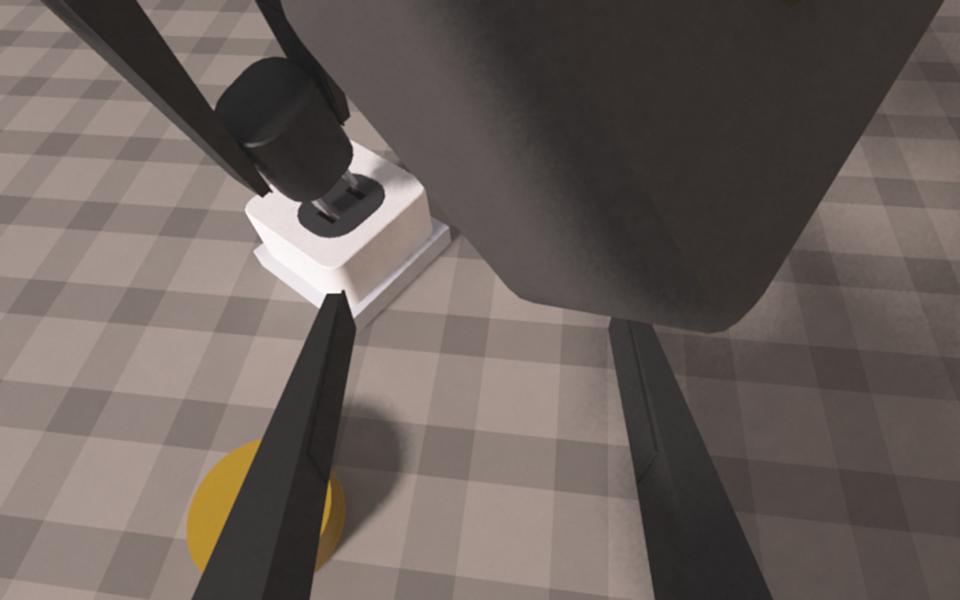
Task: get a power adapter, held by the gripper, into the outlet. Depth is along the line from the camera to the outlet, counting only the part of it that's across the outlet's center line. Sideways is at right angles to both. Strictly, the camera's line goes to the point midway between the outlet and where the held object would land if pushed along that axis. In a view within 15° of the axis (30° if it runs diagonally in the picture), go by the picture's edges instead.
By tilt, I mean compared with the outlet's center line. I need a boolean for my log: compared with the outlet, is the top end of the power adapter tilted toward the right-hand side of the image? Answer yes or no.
no

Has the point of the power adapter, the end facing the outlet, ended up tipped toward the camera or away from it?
Away from it
